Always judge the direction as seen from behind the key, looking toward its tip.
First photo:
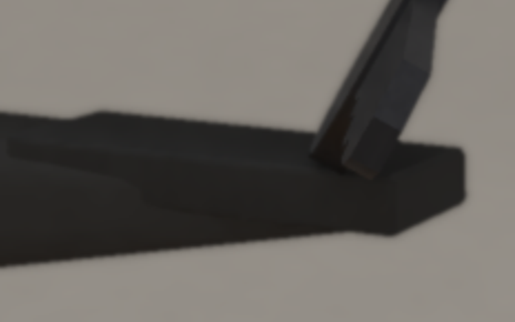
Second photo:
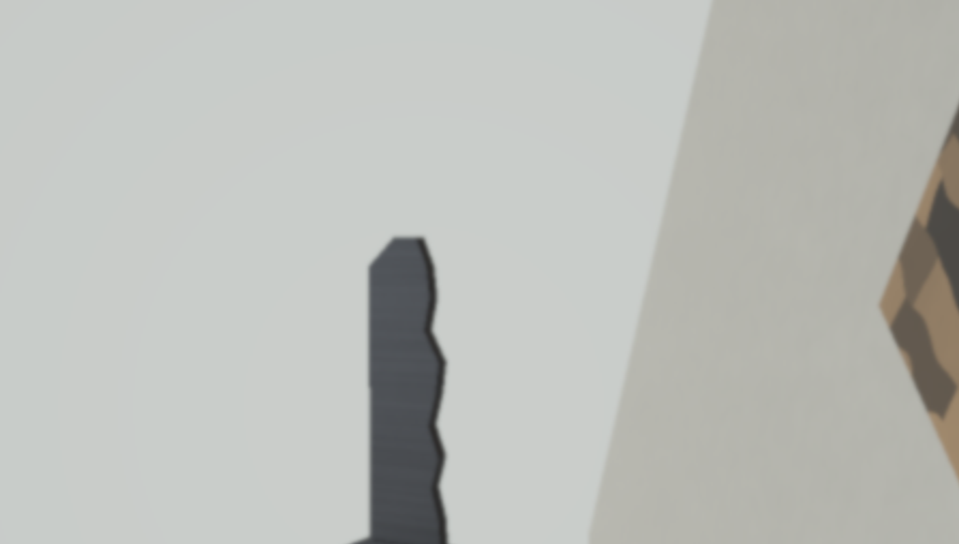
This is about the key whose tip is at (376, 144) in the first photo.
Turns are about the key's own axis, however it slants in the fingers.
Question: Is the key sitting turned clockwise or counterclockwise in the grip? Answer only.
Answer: Counterclockwise

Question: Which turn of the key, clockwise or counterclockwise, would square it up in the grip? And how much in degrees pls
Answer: 30° clockwise
